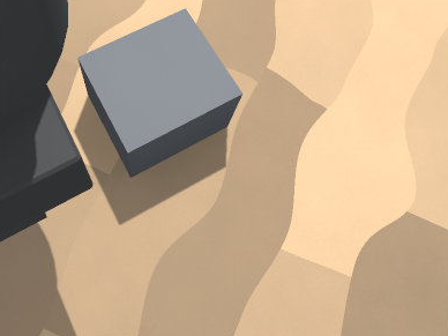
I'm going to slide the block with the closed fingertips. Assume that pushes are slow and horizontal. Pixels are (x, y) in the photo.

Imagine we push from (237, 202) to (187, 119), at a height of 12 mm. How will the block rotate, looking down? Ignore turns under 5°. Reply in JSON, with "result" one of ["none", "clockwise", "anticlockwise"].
{"result": "anticlockwise"}
